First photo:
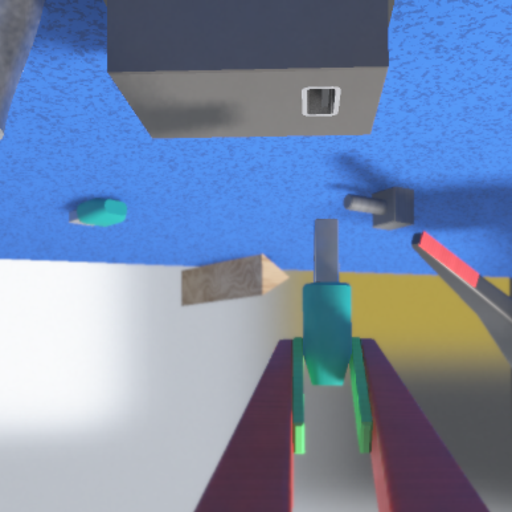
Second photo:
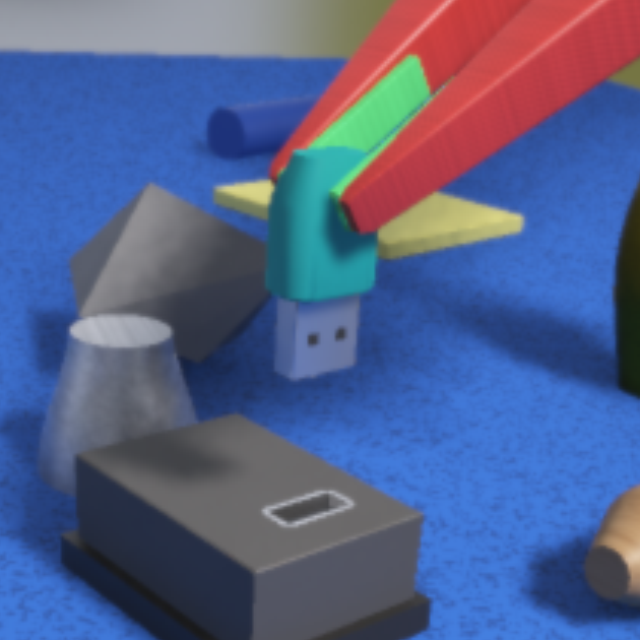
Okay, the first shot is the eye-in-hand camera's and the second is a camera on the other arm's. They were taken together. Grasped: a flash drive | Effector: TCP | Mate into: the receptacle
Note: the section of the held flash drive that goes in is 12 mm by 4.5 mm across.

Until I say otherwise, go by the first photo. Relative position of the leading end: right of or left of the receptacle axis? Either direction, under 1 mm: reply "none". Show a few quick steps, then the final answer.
Leading end at [325, 225], receptacle at [320, 101]
Gap along the axis ≈ 23.5 mm
Pushed straight in, it lands at [324, 104]
Its miss has a component of 3.4 px right
Scale that way ≈ 5.17 px/mm
Offset = 3.4 / 5.17 = 0.7 mm
Final answer: none
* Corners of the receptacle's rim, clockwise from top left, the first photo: [307, 88], [335, 88], [333, 113], [307, 114]
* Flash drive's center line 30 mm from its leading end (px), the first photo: [326, 380]
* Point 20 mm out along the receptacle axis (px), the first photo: [321, 205]
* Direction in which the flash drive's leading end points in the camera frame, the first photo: [-0.01, -1.00, 0.02]
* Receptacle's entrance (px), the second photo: [308, 507]
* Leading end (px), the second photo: [314, 369]
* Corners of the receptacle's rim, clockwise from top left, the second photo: [266, 511], [328, 492], [350, 504], [288, 524]
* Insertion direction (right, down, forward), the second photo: [-0.07, 0.87, 0.49]
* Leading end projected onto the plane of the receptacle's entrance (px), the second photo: [304, 511]
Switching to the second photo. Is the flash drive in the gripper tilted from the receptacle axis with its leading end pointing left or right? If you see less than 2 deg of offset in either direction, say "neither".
neither
